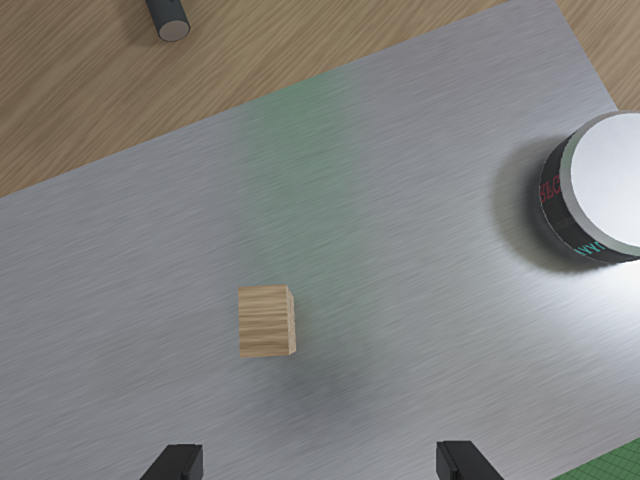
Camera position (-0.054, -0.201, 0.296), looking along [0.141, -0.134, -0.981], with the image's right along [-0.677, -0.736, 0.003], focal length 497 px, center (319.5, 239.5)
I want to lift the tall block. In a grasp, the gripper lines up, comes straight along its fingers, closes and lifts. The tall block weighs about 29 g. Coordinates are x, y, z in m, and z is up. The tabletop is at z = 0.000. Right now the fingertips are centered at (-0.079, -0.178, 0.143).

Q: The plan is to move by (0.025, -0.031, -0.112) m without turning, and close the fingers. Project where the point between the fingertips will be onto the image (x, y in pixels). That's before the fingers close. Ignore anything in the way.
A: (329, 328)

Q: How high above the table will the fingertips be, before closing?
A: 0.031 m

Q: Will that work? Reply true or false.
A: false

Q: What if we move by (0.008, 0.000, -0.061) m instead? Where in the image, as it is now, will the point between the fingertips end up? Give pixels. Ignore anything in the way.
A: (306, 407)
